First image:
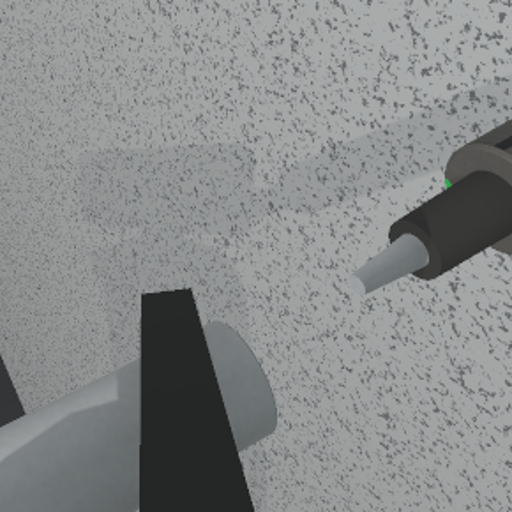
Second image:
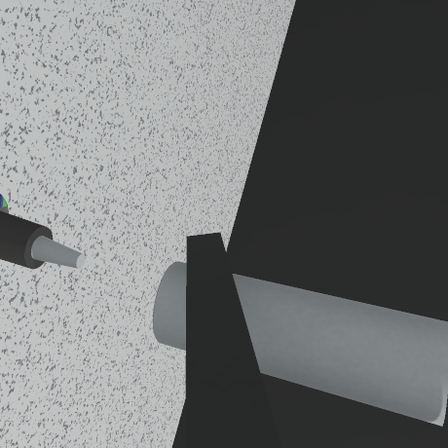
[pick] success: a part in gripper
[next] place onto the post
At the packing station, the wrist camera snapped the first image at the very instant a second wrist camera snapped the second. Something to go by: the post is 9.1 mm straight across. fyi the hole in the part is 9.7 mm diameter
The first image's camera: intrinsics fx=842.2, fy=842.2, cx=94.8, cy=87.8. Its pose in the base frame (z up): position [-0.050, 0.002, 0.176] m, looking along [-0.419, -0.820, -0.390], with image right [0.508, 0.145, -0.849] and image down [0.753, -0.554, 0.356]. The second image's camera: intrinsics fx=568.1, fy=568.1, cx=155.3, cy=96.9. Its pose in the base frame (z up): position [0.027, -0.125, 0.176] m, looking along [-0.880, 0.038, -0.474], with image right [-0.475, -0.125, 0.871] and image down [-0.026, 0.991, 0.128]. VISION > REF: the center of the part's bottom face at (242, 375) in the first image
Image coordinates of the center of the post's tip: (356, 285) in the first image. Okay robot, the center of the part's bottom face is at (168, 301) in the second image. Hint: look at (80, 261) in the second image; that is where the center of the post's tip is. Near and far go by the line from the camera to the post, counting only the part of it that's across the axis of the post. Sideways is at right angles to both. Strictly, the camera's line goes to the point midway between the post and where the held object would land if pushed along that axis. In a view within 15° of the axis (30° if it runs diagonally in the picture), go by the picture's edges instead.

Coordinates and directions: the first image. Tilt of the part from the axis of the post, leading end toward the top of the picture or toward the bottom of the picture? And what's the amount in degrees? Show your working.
Leading end at (242, 375)
20 mm back along its center line: (80, 461)
If it were straight, that would be at (87, 472)
The difference has a component of 12.7 px toward the top of the picture
At about 10.57 px/mm, that's 12.7 / 10.57 = 1.2 mm
Its tail end leans asin(1.2 / 20) = 3° that way, so its leading end points toward the bottom of the picture
Answer: 3° down
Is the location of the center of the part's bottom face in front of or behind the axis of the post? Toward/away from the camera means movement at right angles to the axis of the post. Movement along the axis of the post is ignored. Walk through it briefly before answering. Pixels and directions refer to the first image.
The first image: leading end at (242, 375), post at (356, 285)
The second image: leading end at (168, 301), post at (80, 261)
Let g be the gap along the axis, d the offset away from the first image's camera, and s the offset downward in the first image
s ≈ 1.8 mm
In the first image it looks 15.8 mm out along the axis: 0.85 g + 0.53 d - 0.01 s = 15.8
In the second image it looks 1.6 mm across the axis (down is positive): -0.95 d + 0.3 s = 1.6
Solving: g = 19.3 mm, d = -1.1 mm
Answer: In front
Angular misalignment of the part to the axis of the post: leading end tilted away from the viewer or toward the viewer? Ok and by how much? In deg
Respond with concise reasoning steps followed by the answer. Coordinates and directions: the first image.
Leading end at (242, 375)
20 mm back along its center line: (80, 461)
If it were straight, that would be at (87, 472)
The difference has a component of 2.0 px away from the viewer
At about 2.02 px/mm, that's 2.0 / 2.02 = 1.0 mm
Its tail end leans asin(1.0 / 20) = 3° that way, so its leading end points toward the viewer
Answer: 3° toward
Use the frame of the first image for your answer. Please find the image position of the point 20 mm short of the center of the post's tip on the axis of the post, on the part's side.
(226, 365)
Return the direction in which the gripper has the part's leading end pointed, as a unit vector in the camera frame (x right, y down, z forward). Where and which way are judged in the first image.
[0.89, -0.33, 0.33]
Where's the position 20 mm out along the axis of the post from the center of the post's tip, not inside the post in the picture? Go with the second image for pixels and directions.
(177, 293)
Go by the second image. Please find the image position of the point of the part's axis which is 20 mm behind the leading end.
(291, 332)
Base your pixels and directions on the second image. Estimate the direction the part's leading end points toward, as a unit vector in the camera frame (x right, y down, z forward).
[-0.90, -0.09, 0.42]
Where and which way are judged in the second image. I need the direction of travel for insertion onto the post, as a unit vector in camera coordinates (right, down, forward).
[-0.87, -0.13, 0.47]
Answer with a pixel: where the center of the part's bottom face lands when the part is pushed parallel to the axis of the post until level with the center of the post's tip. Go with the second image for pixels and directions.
(74, 269)
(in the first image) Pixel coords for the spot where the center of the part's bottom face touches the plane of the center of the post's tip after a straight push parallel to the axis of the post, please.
(370, 295)
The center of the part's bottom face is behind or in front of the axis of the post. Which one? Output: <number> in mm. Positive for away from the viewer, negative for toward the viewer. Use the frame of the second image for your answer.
-1.3
